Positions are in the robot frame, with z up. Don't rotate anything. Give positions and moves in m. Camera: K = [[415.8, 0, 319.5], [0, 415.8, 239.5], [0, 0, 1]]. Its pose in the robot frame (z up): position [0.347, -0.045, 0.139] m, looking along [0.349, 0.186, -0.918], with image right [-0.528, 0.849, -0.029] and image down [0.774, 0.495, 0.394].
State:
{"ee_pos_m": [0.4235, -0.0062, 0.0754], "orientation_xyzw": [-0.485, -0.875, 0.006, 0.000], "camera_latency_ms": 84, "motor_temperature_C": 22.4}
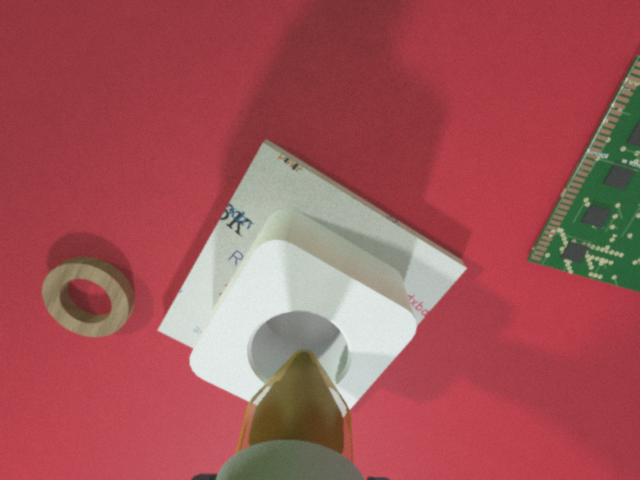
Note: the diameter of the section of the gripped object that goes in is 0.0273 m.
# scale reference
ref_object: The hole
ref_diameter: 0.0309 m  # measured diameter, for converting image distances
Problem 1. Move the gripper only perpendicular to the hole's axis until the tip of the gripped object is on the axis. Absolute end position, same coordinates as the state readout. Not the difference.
[0.4244, -0.0075, 0.0754]
